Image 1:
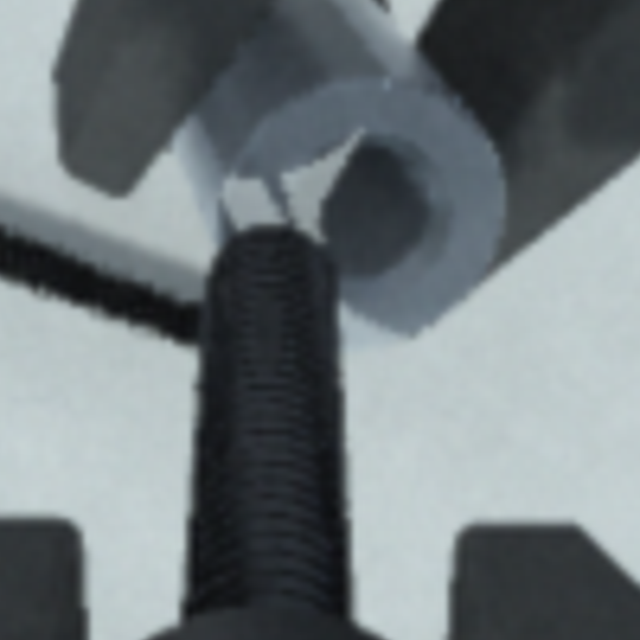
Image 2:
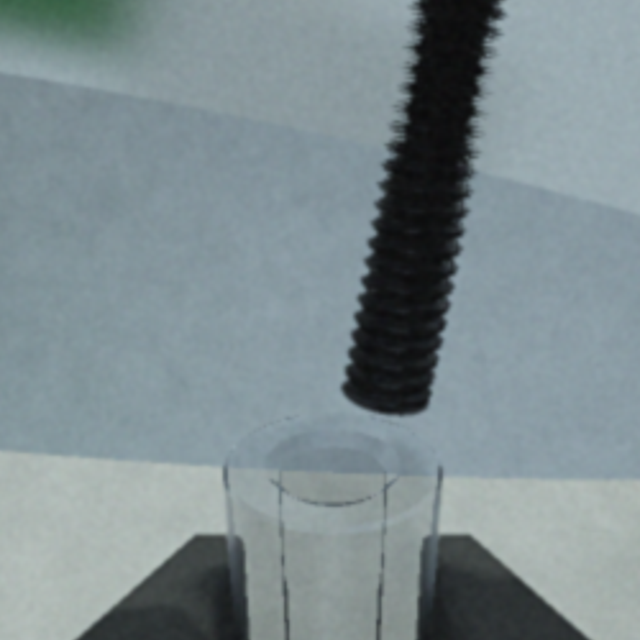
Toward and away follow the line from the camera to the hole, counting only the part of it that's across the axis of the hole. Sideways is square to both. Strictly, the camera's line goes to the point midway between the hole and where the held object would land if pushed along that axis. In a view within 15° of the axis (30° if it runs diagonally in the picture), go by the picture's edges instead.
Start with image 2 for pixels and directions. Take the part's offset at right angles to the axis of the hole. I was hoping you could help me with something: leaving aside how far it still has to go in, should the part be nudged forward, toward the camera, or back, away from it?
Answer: forward
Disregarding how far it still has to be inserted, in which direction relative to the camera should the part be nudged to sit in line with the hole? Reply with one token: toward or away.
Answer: toward
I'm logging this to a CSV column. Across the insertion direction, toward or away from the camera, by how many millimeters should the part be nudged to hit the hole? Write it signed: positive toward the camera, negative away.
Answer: 5.3
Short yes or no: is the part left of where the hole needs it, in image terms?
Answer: No
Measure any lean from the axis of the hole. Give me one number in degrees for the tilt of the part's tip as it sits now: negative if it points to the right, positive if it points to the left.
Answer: +9°
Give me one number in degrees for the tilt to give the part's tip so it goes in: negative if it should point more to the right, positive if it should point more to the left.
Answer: -9°
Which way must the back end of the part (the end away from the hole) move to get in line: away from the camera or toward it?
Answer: Toward it
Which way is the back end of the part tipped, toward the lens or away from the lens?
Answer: Away from the lens
